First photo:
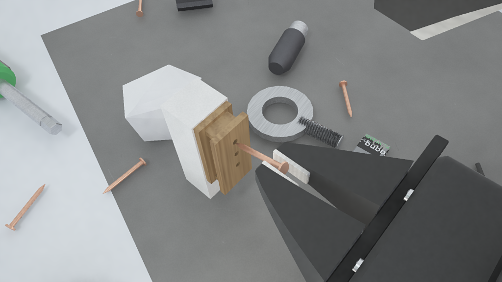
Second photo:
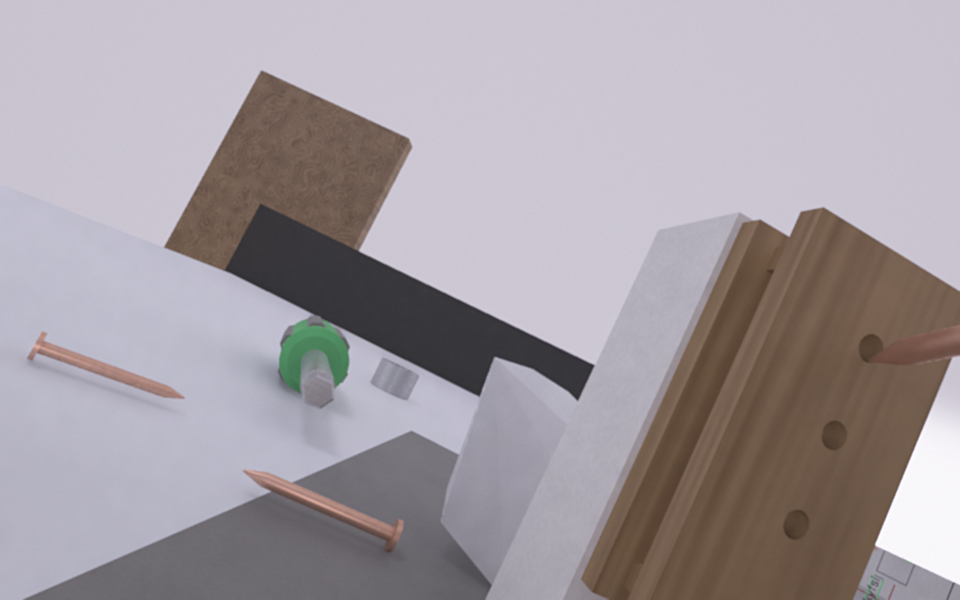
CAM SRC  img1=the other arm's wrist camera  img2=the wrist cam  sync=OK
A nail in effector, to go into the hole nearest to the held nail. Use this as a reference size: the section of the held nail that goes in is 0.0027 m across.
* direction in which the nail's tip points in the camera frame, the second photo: [-0.31, 0.27, 0.91]
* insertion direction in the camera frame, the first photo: [-0.75, -0.53, 0.40]
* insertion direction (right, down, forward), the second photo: [-0.21, 0.00, 0.98]
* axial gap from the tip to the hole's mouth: 0 mm
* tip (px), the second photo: x=869, y=360

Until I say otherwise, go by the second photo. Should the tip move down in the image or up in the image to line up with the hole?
up

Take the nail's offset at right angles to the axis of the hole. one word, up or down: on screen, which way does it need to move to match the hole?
up

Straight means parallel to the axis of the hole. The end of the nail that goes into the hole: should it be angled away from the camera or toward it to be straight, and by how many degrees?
Away from the camera, 5°

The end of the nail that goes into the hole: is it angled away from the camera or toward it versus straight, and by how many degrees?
Toward the camera, 5°
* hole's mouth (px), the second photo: x=871, y=348
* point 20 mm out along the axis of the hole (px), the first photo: x=268, y=165
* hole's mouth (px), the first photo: x=235, y=141

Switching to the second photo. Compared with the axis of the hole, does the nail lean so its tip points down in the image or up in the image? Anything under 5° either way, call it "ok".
down
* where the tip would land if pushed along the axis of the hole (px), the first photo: x=235, y=143
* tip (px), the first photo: x=236, y=143
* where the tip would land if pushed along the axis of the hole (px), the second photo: x=868, y=359

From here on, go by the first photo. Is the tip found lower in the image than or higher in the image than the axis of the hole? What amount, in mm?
0 mm
